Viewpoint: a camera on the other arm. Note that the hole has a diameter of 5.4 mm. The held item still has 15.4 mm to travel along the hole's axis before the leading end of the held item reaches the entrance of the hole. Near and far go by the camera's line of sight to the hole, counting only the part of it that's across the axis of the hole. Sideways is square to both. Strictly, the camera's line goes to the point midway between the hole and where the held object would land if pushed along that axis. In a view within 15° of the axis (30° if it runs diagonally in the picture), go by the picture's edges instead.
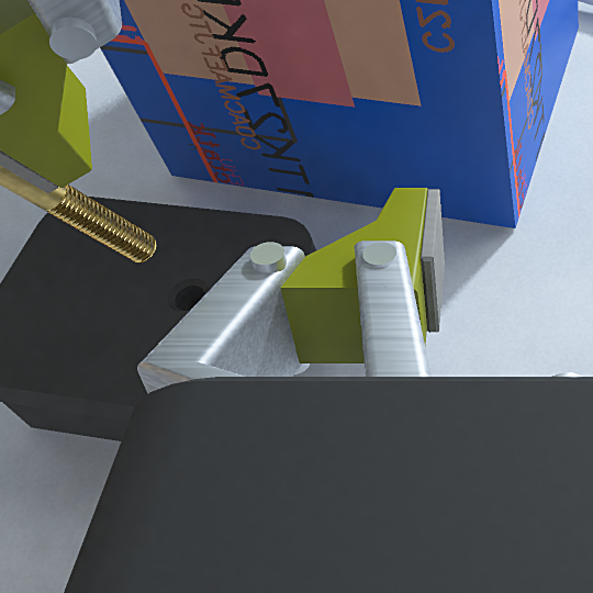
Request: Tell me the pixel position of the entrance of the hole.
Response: [188, 295]

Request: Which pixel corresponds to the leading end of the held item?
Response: [144, 249]

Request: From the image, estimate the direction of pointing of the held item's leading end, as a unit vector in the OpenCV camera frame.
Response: [0.37, 0.40, 0.84]

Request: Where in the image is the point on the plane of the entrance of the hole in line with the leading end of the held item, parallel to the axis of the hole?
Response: [180, 303]

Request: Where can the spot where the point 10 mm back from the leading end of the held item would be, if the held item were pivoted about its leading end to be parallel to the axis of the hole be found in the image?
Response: [118, 208]

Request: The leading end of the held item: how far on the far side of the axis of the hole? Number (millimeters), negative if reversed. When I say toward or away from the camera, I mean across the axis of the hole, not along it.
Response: -0.8

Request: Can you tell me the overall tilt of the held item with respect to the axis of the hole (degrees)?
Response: 20
